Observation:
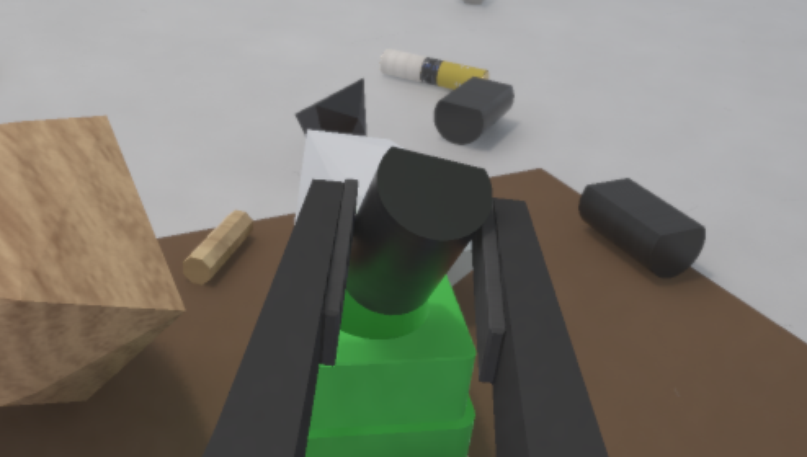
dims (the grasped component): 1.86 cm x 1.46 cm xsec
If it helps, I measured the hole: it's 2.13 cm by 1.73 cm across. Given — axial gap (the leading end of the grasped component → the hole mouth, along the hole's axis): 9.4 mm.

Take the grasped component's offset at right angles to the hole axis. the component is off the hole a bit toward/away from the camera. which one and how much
toward, 1.2 mm
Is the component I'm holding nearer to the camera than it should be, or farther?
It's nearer than it should be.
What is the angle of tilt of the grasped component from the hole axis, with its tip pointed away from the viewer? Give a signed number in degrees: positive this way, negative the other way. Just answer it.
28
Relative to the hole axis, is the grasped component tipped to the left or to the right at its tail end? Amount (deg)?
Right, 11°
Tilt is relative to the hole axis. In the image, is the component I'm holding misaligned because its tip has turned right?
No
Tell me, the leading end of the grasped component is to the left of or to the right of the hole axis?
Right
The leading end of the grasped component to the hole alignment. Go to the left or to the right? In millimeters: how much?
Left, 1.9 mm
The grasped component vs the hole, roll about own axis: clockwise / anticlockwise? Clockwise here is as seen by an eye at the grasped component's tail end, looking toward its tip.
Clockwise
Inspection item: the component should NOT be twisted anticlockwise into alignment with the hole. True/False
False
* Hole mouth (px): [373, 302]
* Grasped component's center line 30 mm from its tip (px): [433, 188]
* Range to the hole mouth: 17.4 cm
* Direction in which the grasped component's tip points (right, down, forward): [-0.21, 0.48, 0.85]
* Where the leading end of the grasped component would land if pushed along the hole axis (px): [383, 307]
